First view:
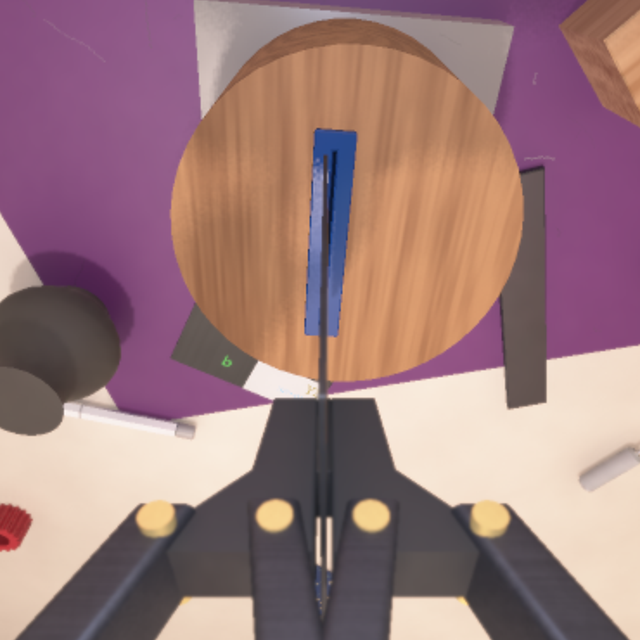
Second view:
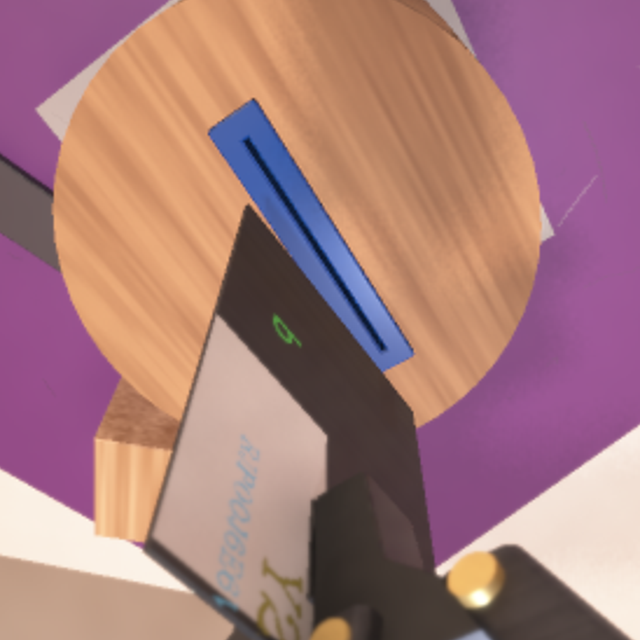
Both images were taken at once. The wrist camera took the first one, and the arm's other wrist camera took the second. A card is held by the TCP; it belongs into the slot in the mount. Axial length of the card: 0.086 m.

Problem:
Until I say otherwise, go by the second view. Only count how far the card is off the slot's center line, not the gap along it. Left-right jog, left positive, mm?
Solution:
4 mm
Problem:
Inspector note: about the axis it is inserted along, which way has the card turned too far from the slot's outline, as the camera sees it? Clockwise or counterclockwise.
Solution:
counterclockwise
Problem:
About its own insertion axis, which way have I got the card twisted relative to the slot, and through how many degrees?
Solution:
Counterclockwise, through 4.0 degrees.
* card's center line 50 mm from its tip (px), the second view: (336, 481)
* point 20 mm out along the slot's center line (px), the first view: (327, 278)
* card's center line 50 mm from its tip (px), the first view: (324, 382)
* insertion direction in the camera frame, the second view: [0.00, -0.62, 0.78]
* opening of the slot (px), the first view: (327, 246)
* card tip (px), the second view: (337, 318)
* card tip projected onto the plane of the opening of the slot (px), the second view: (337, 273)
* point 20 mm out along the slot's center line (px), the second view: (319, 296)
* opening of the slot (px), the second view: (321, 255)
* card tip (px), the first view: (325, 262)
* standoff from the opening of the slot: 21 mm
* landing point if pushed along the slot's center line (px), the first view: (326, 229)
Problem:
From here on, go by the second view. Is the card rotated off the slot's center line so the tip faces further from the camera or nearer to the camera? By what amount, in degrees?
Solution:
0.0 degrees
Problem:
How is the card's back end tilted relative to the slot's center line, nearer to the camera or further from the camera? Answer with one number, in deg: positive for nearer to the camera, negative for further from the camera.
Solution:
0.0
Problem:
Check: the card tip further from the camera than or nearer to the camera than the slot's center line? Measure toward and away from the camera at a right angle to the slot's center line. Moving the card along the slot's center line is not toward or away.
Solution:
further
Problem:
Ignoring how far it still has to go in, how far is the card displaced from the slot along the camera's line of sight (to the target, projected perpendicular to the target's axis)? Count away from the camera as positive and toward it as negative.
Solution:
+4 mm
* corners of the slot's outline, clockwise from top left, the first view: (332, 155), (336, 155), (324, 321), (320, 321)
